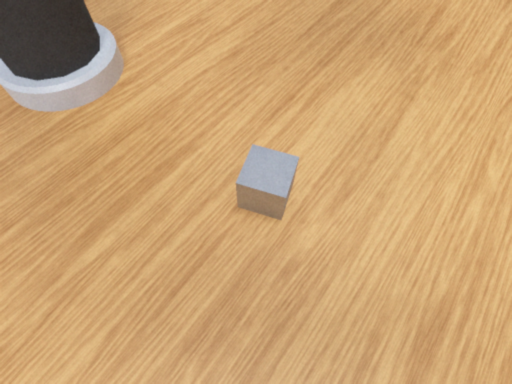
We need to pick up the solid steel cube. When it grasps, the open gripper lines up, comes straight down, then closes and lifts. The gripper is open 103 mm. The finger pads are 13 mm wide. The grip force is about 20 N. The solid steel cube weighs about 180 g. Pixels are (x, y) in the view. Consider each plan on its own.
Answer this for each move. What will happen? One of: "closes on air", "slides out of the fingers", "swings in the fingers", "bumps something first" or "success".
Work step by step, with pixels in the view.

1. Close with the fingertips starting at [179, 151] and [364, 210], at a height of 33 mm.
Way in: clear.
Between the pads: nothing. They close 5 mm short of it.
Answer: closes on air

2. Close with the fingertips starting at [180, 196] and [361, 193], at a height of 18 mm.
Way in: clear.
The fingers overlap it by 10 mm from their tips.
Width at the pads: 30 mm
Once gripped, the pads press on it about 10° from head-on.
Weight: about 180 g
Center of mass: [267, 183], 10 mm horizontally from the middle of where it's gripped
The pads can hold that.
Answer: success

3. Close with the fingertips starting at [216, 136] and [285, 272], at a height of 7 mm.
Way in: clear.
The fingers overlap it by 21 mm from their tips.
They meet a corner or a slope.
That's too steep for friction to hold.
Answer: slides out of the fingers

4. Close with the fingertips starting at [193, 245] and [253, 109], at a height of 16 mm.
Way in: clear.
Between the pads: nothing. They close 5 mm to the side of it.
Answer: closes on air

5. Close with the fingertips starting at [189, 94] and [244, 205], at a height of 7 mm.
Way in: a finger hits the solid steel cube at [254, 183].
Answer: bumps something first
